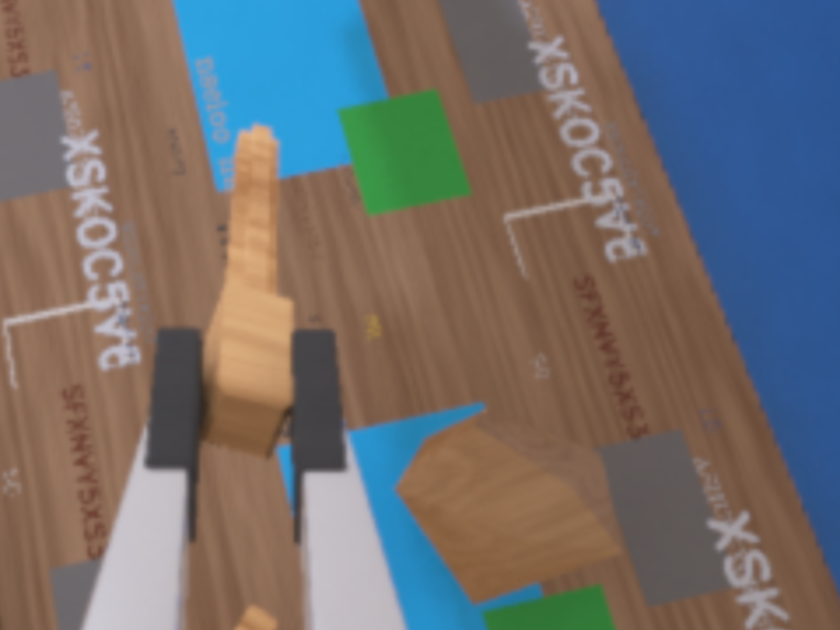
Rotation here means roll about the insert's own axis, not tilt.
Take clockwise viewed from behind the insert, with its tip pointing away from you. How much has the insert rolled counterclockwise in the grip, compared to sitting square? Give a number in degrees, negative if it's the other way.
-17

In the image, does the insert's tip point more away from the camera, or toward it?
Away
